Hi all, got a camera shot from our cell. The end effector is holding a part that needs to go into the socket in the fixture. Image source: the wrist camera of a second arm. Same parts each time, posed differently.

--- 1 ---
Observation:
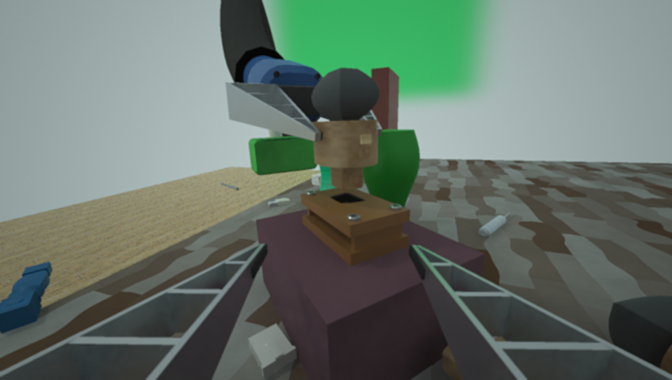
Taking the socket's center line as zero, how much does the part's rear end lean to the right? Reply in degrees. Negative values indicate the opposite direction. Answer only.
0
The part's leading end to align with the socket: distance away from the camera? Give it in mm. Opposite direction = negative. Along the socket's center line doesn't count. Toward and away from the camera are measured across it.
0.0
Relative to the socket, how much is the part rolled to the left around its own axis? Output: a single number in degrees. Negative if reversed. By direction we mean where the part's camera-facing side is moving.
0
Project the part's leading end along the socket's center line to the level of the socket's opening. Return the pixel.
(346, 198)

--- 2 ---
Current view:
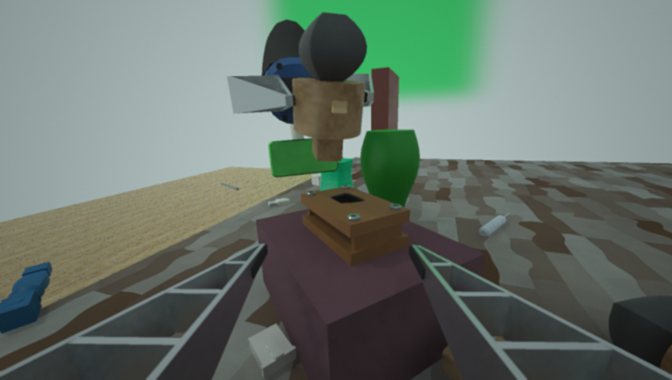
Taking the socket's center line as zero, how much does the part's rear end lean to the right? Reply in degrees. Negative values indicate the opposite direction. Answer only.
5
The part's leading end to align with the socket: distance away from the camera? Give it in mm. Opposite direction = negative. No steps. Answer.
10.2
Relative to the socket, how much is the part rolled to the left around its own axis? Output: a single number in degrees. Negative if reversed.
14
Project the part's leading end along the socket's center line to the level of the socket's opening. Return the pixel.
(328, 203)

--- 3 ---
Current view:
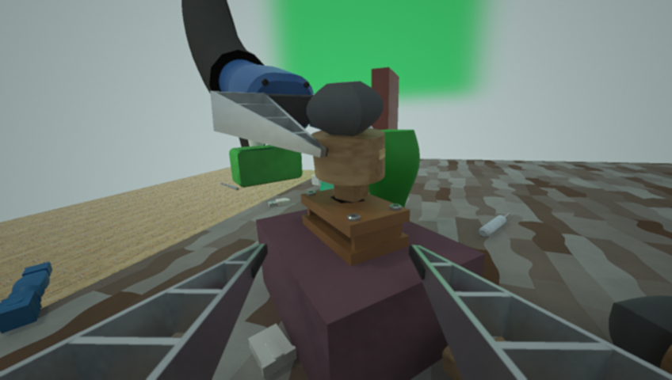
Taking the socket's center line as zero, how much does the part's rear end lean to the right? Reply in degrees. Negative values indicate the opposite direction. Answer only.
-2
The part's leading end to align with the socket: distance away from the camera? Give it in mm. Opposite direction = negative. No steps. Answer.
0.5
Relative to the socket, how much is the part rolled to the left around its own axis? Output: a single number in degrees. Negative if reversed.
-27
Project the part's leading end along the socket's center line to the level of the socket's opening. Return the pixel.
(350, 198)

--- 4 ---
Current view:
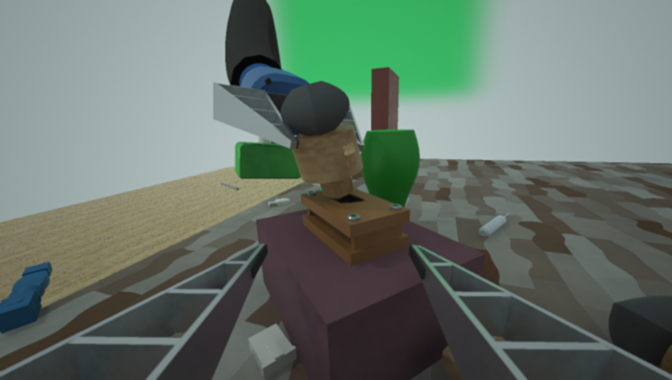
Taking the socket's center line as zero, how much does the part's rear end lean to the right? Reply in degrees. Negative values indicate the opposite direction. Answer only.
-13
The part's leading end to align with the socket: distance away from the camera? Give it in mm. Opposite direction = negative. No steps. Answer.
-3.1
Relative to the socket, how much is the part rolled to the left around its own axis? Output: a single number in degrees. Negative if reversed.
-11
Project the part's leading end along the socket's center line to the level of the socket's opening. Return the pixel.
(337, 197)

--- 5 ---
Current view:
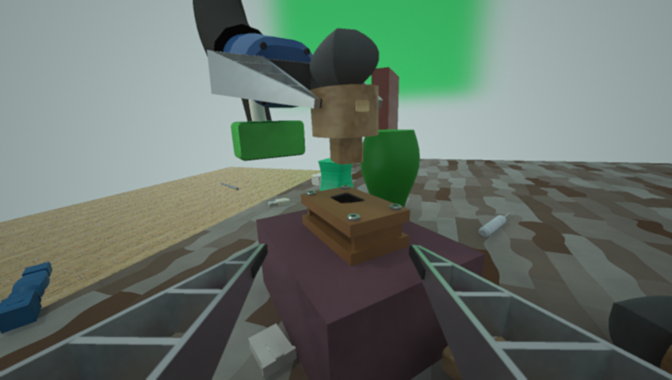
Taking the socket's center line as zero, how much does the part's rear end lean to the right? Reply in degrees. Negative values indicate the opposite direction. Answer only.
0
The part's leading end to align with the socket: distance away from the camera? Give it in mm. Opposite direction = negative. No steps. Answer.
6.0
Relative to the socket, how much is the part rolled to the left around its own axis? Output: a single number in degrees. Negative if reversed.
6
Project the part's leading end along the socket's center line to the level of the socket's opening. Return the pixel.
(346, 201)

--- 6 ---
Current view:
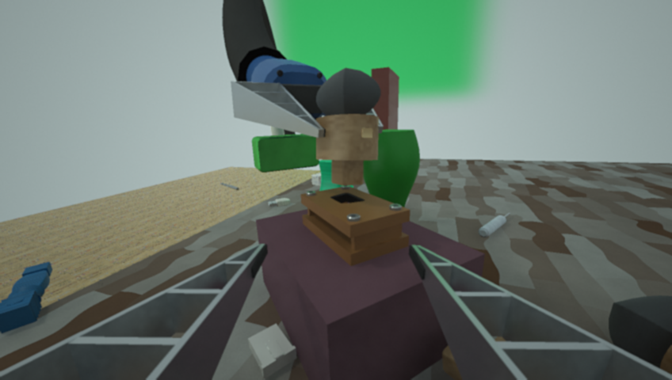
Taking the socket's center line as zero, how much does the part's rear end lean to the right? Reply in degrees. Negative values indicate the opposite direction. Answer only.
2
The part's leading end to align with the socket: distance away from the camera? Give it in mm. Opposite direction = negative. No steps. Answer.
-2.0
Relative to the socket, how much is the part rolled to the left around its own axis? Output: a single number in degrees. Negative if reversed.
0
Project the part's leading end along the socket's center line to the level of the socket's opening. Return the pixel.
(346, 197)

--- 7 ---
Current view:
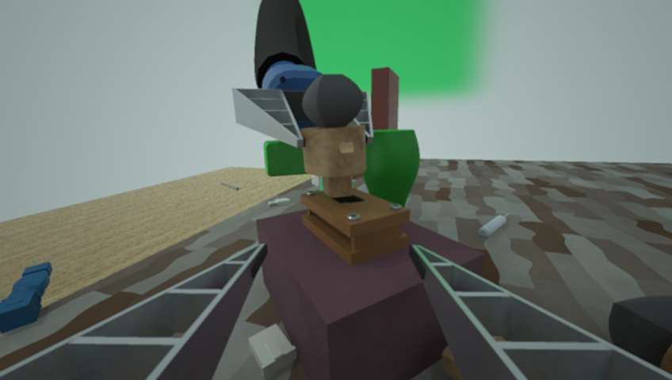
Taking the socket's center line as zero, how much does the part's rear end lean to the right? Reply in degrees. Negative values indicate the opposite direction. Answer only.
-2
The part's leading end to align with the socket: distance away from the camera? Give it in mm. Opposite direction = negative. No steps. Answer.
3.5
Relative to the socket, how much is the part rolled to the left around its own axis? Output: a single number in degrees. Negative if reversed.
10
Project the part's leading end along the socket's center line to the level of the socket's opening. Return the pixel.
(337, 200)

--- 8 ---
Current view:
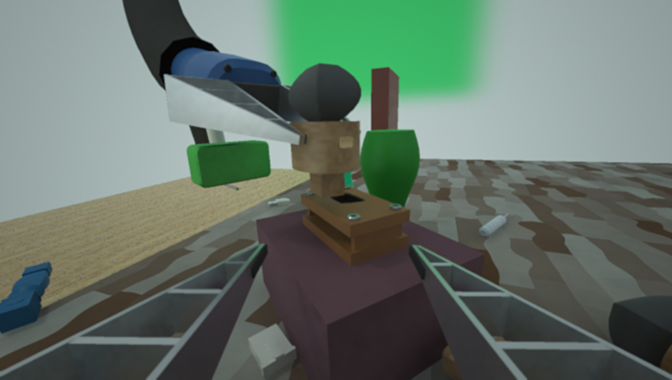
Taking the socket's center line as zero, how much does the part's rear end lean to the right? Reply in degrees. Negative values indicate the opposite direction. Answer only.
1
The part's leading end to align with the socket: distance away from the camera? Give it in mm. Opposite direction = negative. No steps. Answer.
13.4
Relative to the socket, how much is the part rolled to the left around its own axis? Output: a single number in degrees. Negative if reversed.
-2
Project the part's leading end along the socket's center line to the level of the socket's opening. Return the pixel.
(326, 205)
